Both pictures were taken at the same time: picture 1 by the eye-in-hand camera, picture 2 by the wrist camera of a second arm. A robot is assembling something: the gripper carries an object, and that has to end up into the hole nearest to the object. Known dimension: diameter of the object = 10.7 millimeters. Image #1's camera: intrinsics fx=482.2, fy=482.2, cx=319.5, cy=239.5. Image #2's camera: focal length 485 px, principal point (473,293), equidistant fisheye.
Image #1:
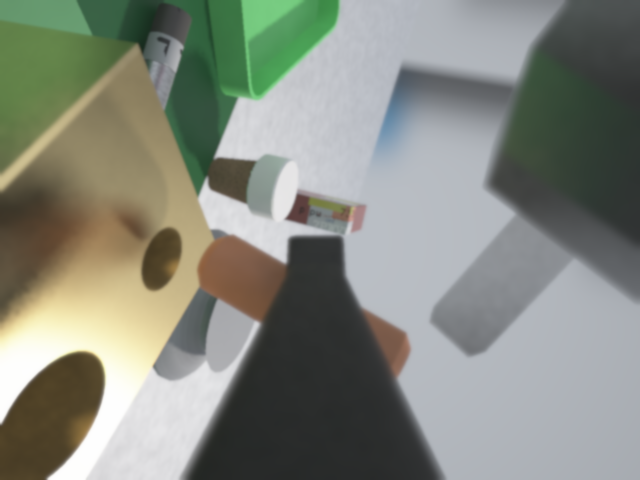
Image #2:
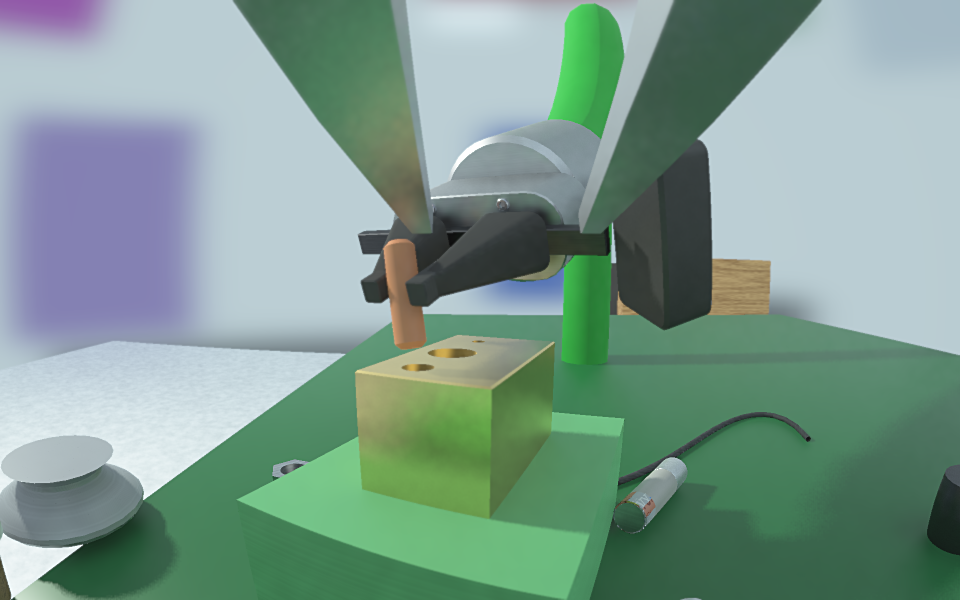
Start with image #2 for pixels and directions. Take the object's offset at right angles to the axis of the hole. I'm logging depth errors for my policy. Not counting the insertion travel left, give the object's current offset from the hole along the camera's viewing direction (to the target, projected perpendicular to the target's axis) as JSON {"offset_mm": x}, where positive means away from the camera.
{"offset_mm": -2.7}
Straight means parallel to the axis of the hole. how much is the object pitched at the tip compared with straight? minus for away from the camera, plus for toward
+14°
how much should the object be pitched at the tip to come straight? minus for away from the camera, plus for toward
-14°
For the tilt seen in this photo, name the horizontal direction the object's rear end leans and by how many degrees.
Left, 7°
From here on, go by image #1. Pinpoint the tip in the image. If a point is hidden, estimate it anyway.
(209,256)
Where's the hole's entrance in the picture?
(162,259)
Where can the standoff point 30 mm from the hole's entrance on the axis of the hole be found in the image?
(329,309)
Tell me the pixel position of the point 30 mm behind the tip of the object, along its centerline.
(364,346)
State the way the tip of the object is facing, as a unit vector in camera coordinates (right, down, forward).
[-0.87, -0.48, 0.15]
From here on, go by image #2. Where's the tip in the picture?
(411,348)
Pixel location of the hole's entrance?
(417,367)
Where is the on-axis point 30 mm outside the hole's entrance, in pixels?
(417,278)
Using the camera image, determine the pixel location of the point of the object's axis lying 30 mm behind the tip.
(400,260)
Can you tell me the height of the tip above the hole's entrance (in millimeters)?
7.1 mm
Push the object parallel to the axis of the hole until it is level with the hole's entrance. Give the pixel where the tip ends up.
(411,369)
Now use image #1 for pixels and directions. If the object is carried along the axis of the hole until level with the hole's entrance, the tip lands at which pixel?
(173,245)
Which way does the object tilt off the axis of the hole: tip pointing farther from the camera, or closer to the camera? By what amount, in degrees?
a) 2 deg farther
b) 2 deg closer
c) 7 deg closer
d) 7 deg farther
c
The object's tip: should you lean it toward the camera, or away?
away
